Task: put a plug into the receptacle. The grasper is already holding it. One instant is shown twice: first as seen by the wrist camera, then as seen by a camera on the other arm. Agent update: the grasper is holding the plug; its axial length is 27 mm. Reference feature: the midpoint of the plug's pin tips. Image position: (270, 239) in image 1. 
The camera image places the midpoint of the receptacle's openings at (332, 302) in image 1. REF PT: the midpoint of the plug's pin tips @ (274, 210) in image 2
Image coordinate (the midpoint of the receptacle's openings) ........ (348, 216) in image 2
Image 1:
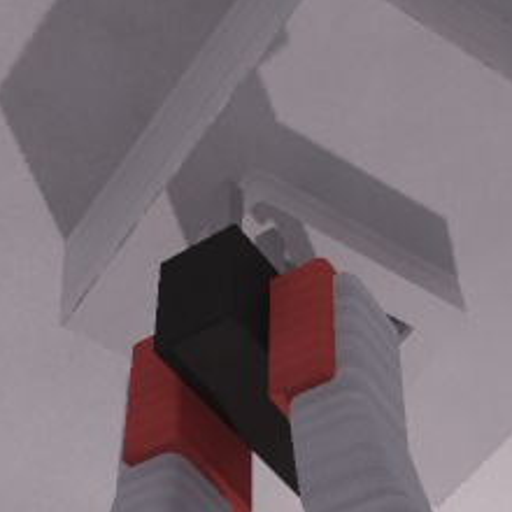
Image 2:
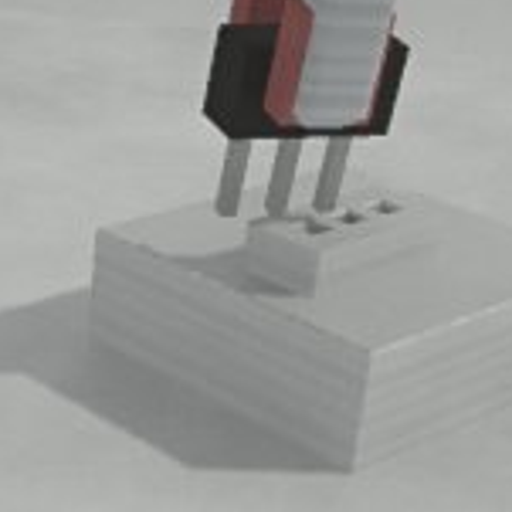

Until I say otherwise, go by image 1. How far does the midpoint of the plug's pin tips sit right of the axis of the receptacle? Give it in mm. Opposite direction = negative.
-5.8

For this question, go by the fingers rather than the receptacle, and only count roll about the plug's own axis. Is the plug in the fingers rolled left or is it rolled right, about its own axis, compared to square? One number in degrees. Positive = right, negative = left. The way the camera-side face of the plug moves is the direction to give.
-3

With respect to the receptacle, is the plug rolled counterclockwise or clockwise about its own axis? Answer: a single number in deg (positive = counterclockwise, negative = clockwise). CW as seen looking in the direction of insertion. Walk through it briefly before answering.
Across its leading end, its midline runs from (260, 243) to (279, 234)
Matched to the receptacle, that would run from (263, 246) to (276, 231)
So it's rolled about 21° clockwise
Final answer: -21

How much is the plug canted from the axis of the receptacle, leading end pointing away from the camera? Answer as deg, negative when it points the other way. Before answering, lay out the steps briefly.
If it were straight, the plug would be seen about 34° from end-on
It's seen about 39° from end-on
Its tail end leans 39 - 34 = 5° away from the camera, so its leading end points towards the camera
Final answer: -5

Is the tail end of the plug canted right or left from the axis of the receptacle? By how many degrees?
Left, 5 deg

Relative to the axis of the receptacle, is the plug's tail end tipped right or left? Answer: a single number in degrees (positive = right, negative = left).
-5

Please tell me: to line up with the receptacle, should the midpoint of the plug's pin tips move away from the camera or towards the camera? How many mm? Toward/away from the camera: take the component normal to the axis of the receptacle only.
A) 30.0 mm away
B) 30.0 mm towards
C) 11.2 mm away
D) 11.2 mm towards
C

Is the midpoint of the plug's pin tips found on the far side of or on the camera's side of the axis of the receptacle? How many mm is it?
Camera's side, 11.2 mm
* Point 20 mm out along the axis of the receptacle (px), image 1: (352, 415)
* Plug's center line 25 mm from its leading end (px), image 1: (269, 401)
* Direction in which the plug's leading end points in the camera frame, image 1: [0.00, -0.69, 0.72]
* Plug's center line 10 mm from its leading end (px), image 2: (289, 147)
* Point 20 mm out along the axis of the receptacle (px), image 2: (369, 84)
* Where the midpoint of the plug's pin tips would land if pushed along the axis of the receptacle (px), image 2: (272, 223)
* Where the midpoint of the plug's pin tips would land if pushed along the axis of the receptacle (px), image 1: (268, 229)
